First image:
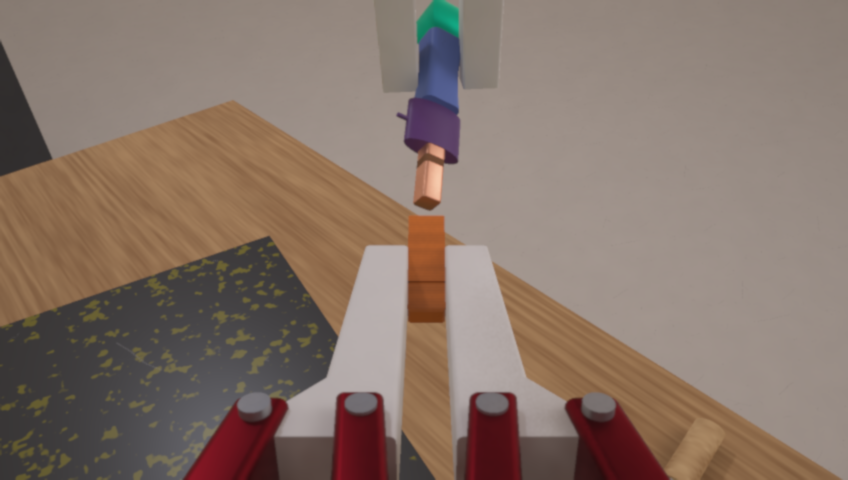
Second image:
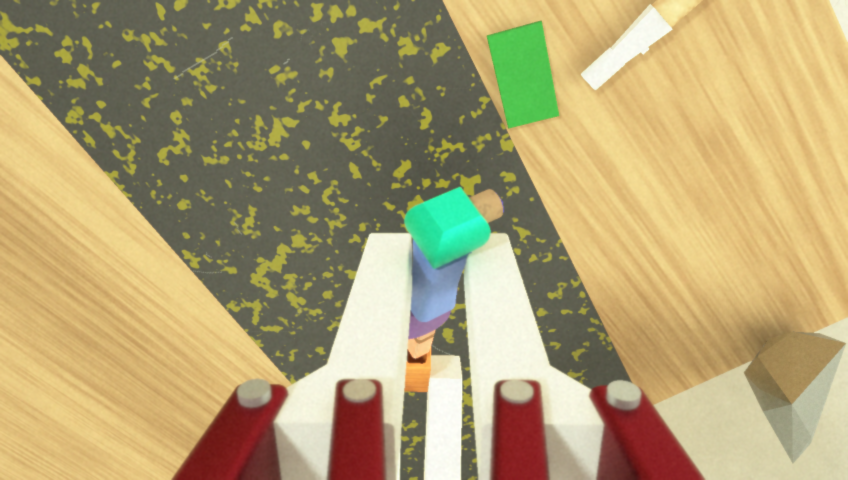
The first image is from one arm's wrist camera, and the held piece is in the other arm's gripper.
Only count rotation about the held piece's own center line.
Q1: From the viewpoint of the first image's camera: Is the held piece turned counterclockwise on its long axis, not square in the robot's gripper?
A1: No
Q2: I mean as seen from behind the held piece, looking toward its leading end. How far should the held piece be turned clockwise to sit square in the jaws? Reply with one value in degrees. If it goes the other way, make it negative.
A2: 32
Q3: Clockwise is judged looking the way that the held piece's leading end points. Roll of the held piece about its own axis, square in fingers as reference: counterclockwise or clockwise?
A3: Counterclockwise
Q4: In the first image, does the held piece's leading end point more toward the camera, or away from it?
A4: Toward
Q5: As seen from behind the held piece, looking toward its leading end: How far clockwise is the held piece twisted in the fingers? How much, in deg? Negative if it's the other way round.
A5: -32
